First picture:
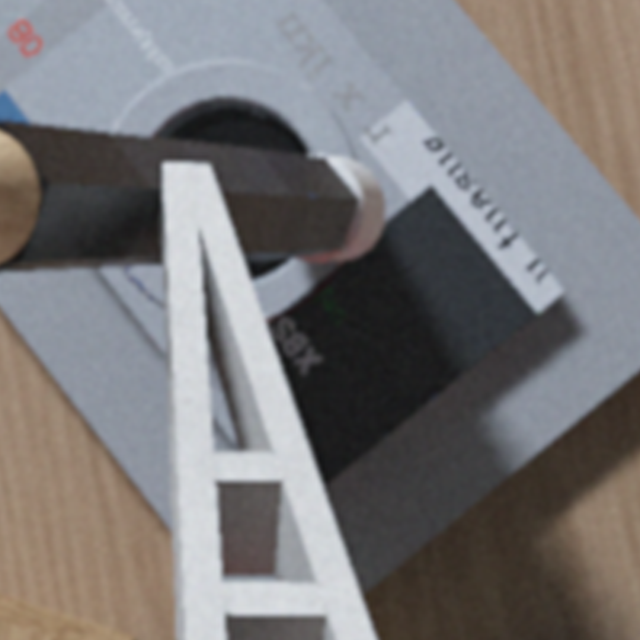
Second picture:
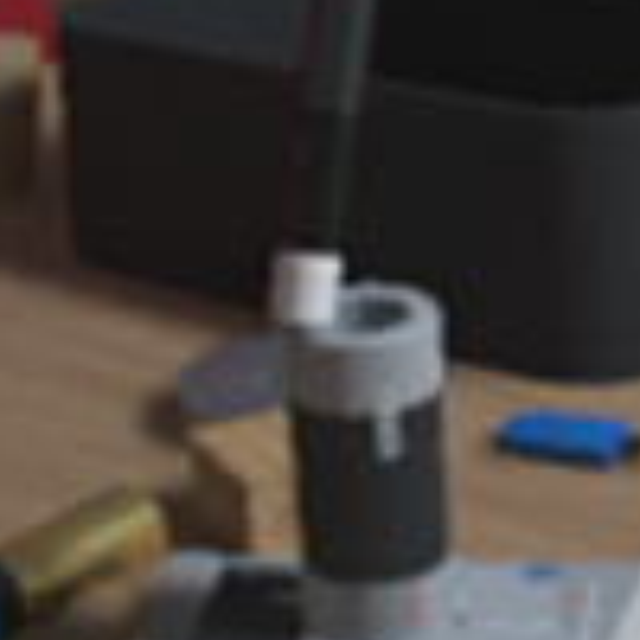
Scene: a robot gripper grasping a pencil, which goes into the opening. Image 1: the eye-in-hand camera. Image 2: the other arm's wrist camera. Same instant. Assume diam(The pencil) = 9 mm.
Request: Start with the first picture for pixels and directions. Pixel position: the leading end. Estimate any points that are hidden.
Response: [338, 208]
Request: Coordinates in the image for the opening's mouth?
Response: [228, 191]
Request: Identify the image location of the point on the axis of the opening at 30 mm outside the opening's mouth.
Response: [213, 180]
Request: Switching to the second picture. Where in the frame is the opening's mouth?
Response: [357, 313]
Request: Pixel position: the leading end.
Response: [300, 322]
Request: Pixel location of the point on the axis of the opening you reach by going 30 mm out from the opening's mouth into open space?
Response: [346, 115]
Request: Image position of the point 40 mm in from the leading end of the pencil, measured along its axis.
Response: [336, 45]
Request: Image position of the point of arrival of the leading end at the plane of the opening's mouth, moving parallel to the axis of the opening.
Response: [301, 329]
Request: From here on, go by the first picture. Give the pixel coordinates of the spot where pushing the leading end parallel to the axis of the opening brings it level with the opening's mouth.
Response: [338, 209]
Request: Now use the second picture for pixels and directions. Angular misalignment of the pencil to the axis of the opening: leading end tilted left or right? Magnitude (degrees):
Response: left, 11 deg
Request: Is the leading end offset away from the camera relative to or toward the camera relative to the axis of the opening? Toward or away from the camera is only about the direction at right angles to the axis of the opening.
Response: toward
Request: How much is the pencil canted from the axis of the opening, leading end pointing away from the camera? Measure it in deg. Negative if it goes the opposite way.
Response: -10
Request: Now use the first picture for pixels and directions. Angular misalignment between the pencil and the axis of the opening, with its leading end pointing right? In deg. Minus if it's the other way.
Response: +15
